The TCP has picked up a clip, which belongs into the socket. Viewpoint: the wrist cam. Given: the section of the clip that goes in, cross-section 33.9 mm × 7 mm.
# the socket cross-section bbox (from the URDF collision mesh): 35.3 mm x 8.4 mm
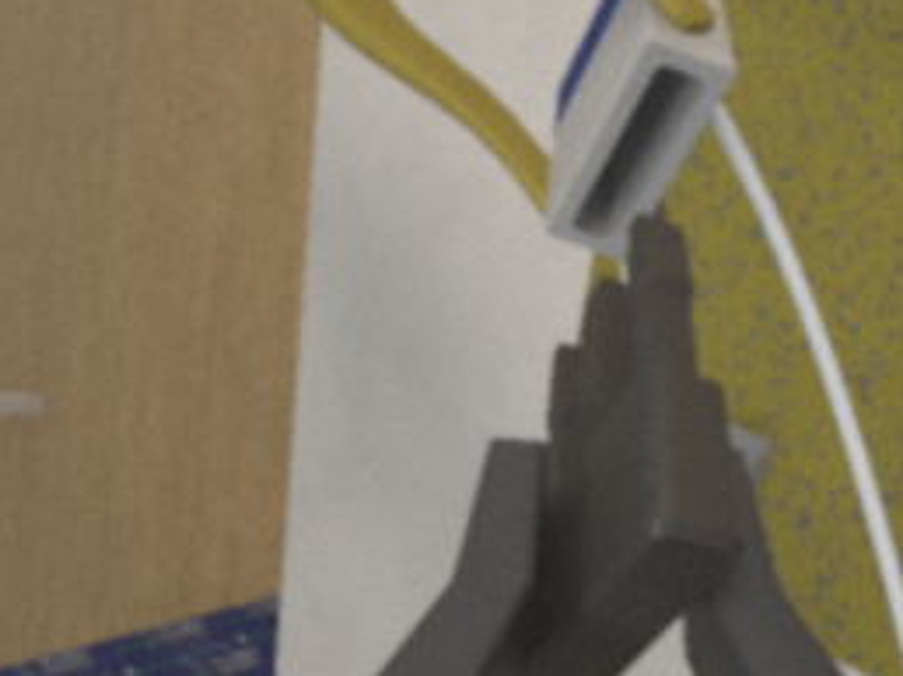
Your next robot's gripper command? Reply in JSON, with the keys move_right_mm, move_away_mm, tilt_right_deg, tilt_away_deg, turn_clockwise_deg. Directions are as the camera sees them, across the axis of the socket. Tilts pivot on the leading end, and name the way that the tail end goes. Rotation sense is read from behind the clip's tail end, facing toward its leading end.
{"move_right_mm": 3.5, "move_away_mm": -5.1, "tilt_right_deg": 0, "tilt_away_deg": 0, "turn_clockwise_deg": 0}
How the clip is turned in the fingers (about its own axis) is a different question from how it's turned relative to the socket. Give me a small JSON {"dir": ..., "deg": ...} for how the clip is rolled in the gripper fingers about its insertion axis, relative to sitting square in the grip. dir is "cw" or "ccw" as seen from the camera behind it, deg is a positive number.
{"dir": "cw", "deg": 21}
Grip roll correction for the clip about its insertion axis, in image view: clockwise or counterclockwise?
counterclockwise
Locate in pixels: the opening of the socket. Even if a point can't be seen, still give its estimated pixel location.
[634, 159]
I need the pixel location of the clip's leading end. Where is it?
[614, 295]
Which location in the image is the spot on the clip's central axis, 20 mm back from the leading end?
[615, 407]
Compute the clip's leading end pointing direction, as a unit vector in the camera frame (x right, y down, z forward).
[0.02, -0.60, 0.80]
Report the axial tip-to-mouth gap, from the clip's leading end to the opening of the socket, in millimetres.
26
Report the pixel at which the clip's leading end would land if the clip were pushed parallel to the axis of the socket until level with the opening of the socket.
[613, 184]
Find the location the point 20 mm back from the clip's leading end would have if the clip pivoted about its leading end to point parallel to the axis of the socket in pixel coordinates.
[614, 407]
